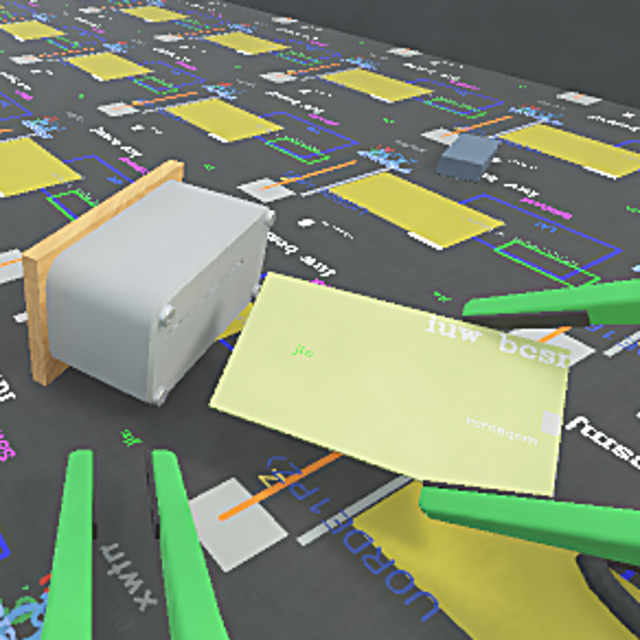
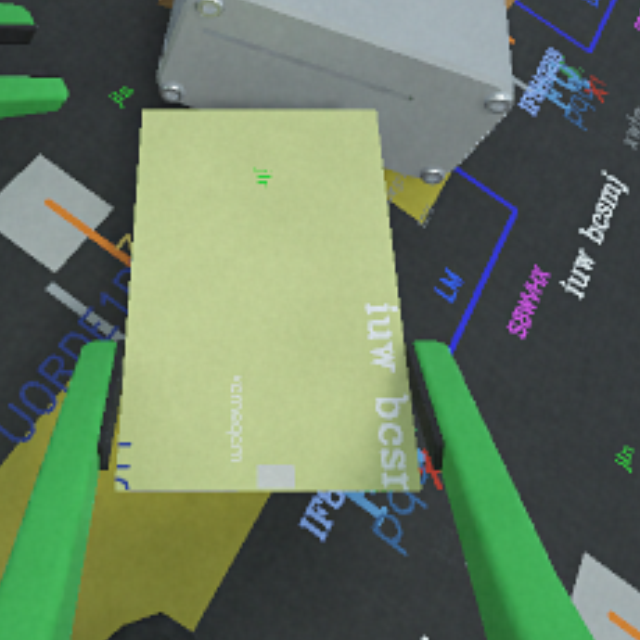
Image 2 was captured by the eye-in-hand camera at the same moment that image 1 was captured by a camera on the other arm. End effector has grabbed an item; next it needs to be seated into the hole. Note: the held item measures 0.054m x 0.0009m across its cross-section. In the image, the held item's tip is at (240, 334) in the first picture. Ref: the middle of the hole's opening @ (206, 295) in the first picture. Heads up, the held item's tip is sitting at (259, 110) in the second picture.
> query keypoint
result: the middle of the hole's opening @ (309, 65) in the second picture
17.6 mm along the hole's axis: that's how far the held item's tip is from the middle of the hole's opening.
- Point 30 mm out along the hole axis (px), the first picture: (292, 327)
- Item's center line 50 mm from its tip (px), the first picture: (412, 386)
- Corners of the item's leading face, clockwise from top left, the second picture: (148, 109), (370, 109), (369, 112), (148, 112)
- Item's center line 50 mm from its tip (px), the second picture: (263, 306)
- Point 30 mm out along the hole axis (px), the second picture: (300, 161)
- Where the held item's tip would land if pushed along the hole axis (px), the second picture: (266, 56)
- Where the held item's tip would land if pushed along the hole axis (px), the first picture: (190, 315)
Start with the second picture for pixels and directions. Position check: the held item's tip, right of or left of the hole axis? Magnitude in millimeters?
Left, 10.7 mm
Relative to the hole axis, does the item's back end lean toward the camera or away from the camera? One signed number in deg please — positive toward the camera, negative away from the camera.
-2
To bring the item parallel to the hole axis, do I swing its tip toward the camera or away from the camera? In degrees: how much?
Away, 2°
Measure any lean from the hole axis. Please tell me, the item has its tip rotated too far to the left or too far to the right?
Too far to the left.
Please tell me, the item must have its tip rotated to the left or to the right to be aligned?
To the right.
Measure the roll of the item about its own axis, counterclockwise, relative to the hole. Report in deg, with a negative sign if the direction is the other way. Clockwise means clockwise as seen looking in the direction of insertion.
18
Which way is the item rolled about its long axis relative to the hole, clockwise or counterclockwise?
Counterclockwise
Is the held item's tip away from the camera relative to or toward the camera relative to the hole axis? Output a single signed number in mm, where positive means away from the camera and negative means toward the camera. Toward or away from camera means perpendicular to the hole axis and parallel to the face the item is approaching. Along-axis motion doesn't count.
-1.4
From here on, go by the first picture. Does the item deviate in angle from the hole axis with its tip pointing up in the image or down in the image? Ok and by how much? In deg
Down, 5°
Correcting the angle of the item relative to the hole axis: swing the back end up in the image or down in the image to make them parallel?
Down
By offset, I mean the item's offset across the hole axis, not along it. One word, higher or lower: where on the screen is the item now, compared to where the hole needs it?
lower
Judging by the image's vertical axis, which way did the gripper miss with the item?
Down
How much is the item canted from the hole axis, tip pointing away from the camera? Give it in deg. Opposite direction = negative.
-6
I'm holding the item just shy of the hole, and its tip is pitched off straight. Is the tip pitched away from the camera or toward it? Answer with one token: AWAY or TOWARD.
TOWARD
